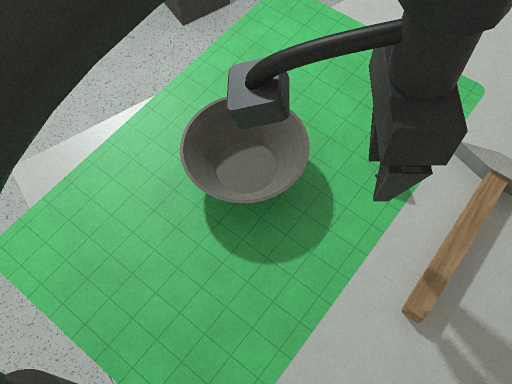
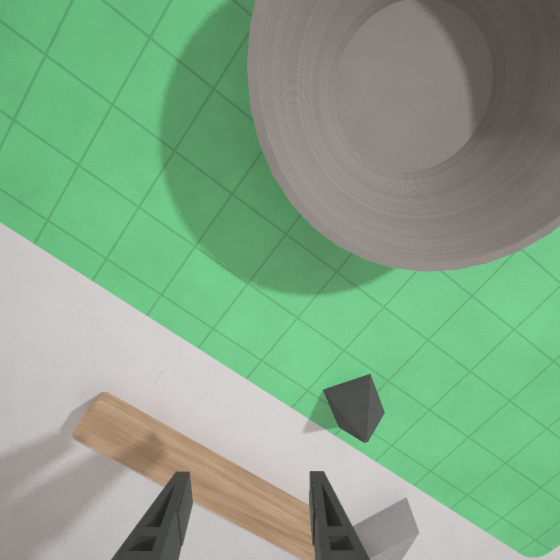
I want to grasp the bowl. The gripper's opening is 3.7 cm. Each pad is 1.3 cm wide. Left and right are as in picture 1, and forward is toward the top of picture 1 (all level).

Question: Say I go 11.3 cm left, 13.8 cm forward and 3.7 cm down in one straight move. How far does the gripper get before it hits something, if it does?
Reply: All the way
